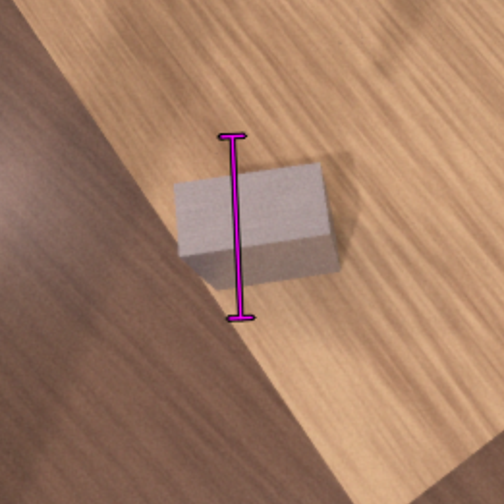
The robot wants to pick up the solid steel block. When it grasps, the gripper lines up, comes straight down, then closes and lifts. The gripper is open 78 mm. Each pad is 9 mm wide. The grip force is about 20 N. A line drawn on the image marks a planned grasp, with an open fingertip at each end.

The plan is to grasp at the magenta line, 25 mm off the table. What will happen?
It's held firmly, and lifts cleanly.
